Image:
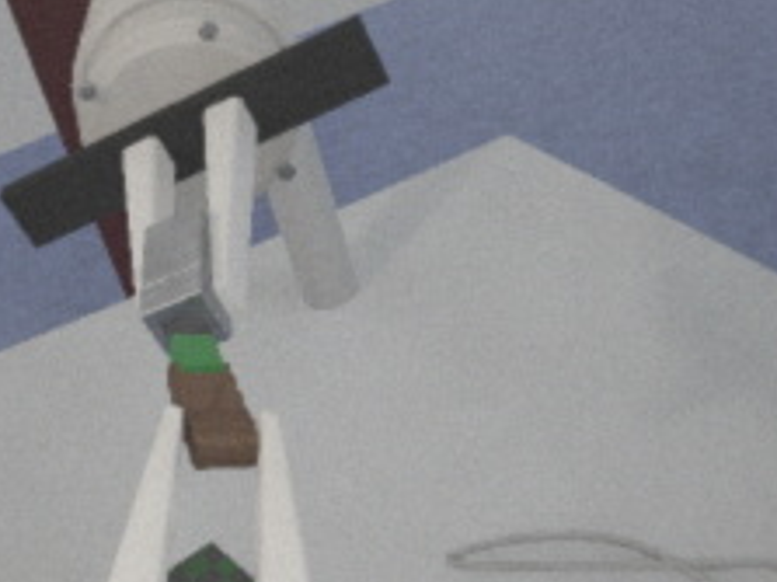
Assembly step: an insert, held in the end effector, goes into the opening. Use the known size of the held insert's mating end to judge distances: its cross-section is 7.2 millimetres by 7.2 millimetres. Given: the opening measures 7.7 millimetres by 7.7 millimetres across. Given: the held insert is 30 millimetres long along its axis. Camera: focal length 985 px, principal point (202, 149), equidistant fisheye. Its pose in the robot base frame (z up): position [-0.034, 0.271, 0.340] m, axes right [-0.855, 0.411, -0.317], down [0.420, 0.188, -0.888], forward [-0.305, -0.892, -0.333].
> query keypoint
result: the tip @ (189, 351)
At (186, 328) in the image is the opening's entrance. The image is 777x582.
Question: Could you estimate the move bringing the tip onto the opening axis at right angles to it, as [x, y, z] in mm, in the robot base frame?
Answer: [0.9, -0.6, -1.2]
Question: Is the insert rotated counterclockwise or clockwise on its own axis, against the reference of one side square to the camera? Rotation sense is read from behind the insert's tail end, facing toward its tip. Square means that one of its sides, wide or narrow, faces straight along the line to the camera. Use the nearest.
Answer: Clockwise
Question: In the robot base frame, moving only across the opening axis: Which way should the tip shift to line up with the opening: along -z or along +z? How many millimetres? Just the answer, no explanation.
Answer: 1 mm -z
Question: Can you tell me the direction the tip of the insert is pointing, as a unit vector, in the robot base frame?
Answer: [-0.26, -0.96, 0.07]
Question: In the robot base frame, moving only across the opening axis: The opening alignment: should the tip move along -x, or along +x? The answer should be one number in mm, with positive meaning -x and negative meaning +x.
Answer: -1
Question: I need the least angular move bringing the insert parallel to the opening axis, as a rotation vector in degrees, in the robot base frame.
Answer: [-3, 0, -12]
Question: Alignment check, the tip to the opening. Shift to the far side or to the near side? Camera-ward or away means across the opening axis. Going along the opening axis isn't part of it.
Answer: Far side
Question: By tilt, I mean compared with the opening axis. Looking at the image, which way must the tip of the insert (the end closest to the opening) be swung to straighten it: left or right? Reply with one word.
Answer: right
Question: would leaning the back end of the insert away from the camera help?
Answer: yes
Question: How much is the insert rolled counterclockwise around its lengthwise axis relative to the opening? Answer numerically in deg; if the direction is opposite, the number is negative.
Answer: -35
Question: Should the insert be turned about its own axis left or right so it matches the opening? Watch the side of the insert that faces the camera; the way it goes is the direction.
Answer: Left
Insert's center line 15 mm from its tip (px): (207, 400)
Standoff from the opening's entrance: 9 mm
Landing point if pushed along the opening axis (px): (189, 321)
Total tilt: 13°
